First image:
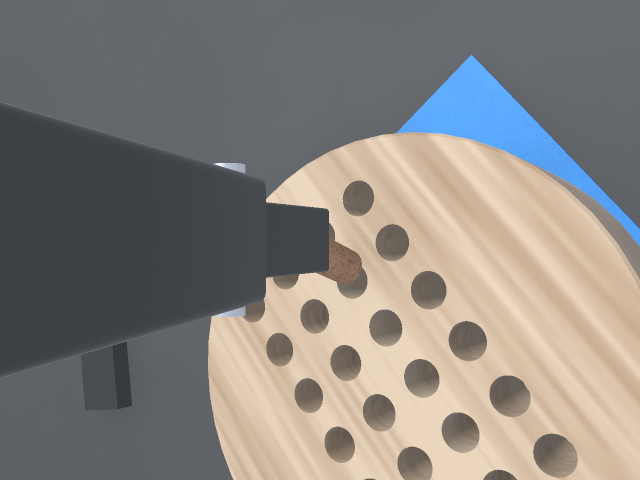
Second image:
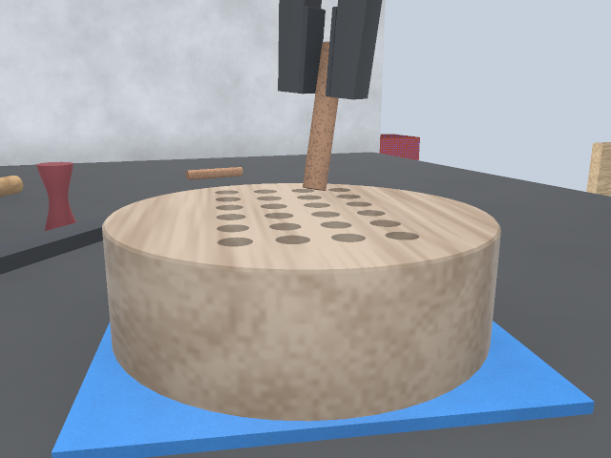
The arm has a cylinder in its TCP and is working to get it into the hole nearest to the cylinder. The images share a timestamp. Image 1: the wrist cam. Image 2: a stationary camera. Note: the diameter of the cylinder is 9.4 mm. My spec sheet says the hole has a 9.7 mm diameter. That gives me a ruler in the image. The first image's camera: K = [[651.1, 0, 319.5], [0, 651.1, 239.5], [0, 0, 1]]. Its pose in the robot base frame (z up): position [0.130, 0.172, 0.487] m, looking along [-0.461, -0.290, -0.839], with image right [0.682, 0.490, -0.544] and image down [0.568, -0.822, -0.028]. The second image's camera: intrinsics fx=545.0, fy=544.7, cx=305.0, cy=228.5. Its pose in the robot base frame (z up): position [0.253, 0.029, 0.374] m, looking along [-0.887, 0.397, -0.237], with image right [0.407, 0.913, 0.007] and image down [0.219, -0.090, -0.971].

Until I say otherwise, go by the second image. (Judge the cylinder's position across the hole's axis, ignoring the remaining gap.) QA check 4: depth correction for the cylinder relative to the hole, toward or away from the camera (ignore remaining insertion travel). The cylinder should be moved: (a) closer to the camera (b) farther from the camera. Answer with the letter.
a
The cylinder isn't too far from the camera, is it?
Yes, it is.
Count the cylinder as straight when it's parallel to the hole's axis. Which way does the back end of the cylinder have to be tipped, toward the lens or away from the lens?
Toward the lens
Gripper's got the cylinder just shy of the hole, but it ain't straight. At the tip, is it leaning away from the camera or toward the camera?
Toward
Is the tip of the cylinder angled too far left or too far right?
Too far left
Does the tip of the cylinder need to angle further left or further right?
Further right
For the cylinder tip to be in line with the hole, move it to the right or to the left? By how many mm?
1.8 mm left
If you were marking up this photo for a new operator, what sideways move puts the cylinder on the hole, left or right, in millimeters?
Left, 1.8 mm
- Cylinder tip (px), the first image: x=346, y=266
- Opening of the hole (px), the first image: x=351, y=280
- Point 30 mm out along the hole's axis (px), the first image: x=286, y=284
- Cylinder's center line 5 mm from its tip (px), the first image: x=337, y=262
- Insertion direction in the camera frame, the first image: [0.54, 0.03, 0.84]
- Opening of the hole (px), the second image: x=309, y=197
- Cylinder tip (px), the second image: x=314, y=189
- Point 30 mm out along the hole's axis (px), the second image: x=310, y=119
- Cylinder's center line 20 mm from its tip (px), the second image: x=321, y=138
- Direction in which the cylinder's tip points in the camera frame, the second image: [-0.14, 0.99, 0.03]
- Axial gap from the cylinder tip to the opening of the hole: 2.8 mm
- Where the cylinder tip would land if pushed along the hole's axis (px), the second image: x=314, y=195
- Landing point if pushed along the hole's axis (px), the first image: x=351, y=266
